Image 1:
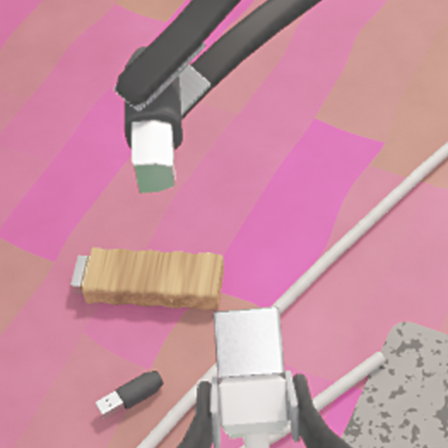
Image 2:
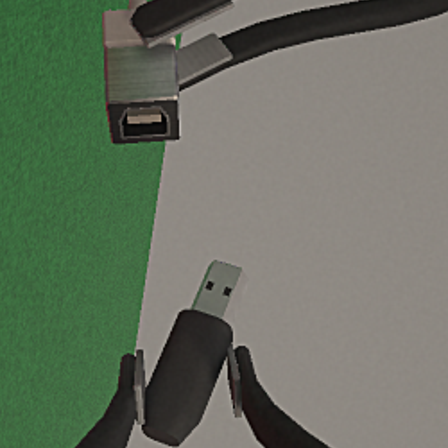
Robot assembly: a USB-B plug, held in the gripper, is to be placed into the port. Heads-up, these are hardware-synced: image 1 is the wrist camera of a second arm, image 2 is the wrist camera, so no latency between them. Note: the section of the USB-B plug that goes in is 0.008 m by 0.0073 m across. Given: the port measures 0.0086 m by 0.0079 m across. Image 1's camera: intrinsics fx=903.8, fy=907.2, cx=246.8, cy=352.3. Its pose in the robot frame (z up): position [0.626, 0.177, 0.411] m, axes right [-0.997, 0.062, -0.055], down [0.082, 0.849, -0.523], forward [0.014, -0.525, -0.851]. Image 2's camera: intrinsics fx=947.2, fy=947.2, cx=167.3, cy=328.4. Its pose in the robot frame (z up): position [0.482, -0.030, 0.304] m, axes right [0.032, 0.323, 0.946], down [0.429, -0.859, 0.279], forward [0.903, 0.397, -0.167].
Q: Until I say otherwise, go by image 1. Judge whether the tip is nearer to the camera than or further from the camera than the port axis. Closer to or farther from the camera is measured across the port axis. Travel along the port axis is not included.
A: Nearer

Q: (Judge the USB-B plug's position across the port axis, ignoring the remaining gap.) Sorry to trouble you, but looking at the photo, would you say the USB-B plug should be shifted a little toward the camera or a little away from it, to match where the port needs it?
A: away

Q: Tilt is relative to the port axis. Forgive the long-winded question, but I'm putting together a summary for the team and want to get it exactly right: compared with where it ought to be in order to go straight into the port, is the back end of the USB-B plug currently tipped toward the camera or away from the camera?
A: Away

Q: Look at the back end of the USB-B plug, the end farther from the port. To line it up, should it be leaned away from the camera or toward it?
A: Toward it

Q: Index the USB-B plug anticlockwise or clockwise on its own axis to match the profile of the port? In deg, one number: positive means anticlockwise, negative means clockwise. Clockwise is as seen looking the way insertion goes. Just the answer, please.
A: 0
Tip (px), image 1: (155, 178)
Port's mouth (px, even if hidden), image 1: (246, 315)
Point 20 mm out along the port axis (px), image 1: (239, 221)
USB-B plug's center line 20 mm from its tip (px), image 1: (152, 108)
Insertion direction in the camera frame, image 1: [0.08, 0.98, -0.17]
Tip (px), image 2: (228, 272)
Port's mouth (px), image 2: (144, 122)
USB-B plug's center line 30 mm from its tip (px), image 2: (171, 409)
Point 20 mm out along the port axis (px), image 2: (149, 211)
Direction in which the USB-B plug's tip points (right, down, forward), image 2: [0.37, -0.85, 0.37]
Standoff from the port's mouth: 25 mm
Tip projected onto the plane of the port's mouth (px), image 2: (218, 164)
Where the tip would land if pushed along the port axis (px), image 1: (163, 306)

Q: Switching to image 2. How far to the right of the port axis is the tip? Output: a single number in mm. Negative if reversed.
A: 14

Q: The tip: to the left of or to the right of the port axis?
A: Right
